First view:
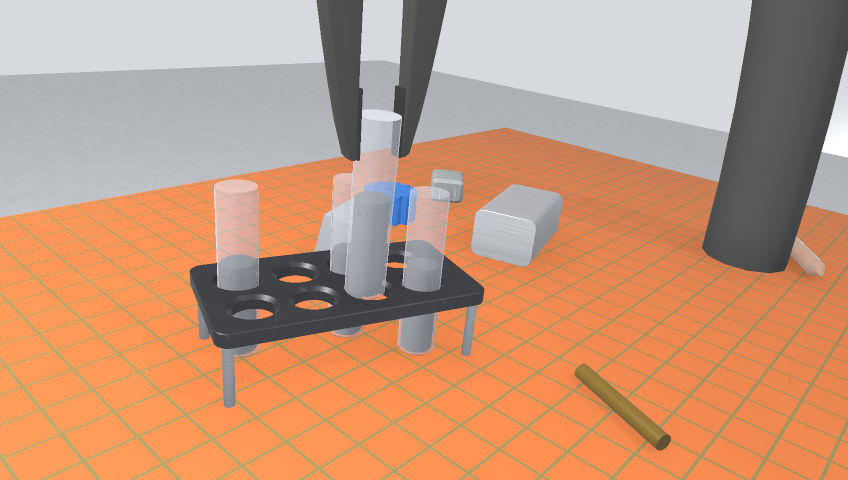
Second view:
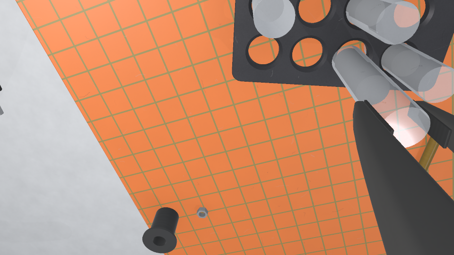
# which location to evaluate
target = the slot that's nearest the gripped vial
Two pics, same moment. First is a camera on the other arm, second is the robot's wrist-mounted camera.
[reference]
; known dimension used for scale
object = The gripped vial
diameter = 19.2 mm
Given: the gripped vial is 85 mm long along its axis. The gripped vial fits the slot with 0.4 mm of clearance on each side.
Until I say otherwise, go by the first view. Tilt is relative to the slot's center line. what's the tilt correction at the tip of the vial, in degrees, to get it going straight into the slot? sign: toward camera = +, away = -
+2°
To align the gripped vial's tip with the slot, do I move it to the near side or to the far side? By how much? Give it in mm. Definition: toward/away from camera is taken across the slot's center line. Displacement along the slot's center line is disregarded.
far side, 3 mm
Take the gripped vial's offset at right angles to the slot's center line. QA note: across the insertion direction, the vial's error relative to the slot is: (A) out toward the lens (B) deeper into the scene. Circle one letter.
A
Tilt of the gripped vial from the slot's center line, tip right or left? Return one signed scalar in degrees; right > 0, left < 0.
-1
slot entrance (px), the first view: [370, 288]
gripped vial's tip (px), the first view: [364, 290]
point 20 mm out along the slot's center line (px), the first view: [372, 250]
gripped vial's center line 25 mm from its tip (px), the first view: [368, 243]
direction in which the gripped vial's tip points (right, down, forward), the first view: [-0.11, 0.90, 0.41]
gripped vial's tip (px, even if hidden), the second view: [347, 59]
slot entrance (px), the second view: [353, 56]
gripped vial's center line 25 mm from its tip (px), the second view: [359, 74]
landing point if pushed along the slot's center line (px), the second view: [346, 59]
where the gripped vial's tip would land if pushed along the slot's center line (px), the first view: [364, 291]
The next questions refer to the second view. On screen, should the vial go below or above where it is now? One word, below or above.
above
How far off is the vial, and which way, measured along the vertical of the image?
2 mm toward the bottom
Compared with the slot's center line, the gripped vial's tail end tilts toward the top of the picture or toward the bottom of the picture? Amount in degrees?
down, 3°
